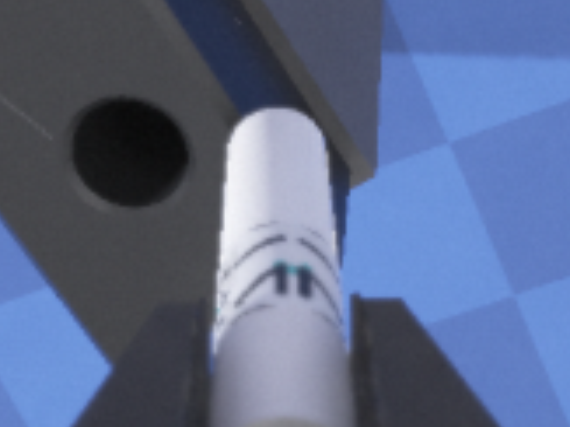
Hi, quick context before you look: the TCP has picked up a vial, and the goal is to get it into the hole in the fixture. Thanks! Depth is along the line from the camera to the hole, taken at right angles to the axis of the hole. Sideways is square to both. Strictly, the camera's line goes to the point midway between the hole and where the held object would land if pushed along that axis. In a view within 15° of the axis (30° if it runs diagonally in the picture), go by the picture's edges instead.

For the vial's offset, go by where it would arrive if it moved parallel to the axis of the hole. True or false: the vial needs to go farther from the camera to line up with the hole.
True
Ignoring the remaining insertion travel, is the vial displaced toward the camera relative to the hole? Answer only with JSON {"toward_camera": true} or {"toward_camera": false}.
{"toward_camera": true}
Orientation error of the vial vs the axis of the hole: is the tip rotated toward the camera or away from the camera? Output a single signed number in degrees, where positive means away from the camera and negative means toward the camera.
2
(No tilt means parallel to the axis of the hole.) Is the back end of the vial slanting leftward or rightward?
It slants rightward.
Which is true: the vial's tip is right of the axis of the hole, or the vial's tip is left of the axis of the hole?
right
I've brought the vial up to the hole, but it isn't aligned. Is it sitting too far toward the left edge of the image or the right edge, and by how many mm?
The right edge, 15.9 mm
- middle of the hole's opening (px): (128, 158)
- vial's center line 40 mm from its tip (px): (281, 350)
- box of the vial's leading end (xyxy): [234, 109, 320, 188]
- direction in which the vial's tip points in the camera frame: [-0.04, -0.32, 0.95]
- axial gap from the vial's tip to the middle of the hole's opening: 0.7 mm
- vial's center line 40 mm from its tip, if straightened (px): (230, 352)
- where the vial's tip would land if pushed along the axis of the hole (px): (277, 146)
